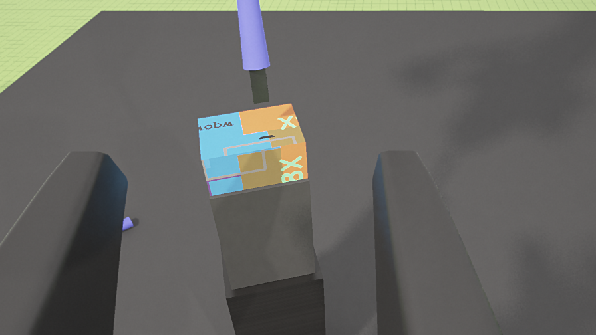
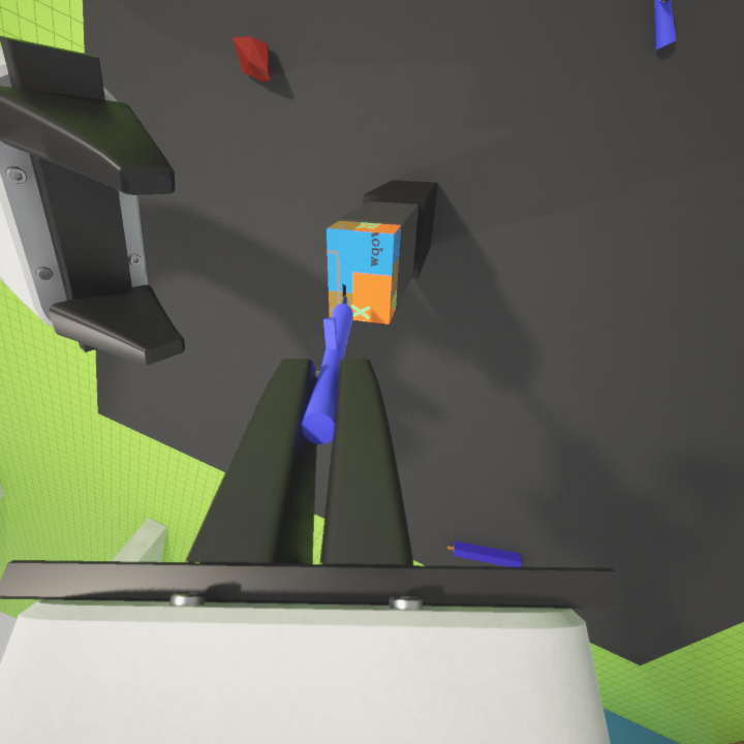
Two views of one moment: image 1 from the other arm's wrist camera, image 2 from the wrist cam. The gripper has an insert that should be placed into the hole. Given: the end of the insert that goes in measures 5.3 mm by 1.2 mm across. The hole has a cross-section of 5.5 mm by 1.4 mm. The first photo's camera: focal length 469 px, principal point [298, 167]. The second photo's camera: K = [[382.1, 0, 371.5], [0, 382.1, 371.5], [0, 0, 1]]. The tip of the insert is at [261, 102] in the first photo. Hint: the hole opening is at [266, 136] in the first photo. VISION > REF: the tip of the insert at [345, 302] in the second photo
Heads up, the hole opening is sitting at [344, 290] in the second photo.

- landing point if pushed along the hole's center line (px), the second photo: [354, 291]
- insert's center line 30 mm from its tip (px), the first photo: [248, 7]
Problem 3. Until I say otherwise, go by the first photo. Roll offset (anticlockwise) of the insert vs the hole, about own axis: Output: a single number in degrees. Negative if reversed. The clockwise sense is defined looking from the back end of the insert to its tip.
+2
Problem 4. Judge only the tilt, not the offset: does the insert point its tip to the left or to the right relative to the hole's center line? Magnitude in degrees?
0°
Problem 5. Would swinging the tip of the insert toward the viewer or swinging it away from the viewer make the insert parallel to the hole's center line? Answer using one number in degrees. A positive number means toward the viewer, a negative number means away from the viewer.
-11
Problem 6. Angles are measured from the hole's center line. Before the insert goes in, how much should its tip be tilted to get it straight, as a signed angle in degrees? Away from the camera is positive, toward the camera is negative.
+11°
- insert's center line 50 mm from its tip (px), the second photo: [329, 377]
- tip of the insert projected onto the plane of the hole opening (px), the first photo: [265, 130]
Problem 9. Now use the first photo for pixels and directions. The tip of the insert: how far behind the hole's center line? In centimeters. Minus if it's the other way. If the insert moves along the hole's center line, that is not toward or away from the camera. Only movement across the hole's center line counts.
+0.40
